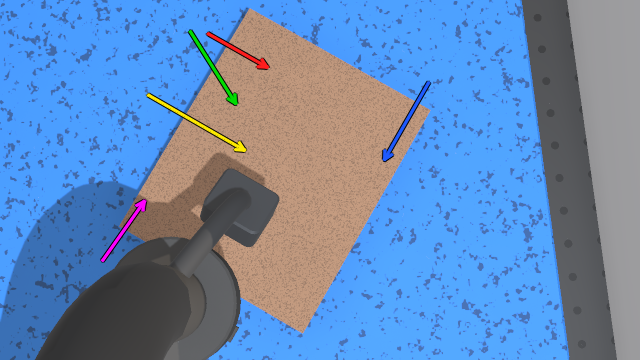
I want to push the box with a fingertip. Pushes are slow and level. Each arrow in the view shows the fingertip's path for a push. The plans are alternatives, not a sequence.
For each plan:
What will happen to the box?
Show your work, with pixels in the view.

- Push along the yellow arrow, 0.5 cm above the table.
Center of mass: [276, 169]
Path: [148, 95] to [244, 150]
Looking along the push, its line passes 0.1 cm left of the center of mass.
That leaves almost no lever to turn it.
Answer: It slides along with almost no turn.

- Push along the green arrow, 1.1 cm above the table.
Center of mass: [276, 169]
Path: [190, 31] to [235, 103]
Looking along the push, its line passes 0.1 cm left of the center of mass.
That leaves almost no lever to turn it.
Answer: It slides along with almost no turn.
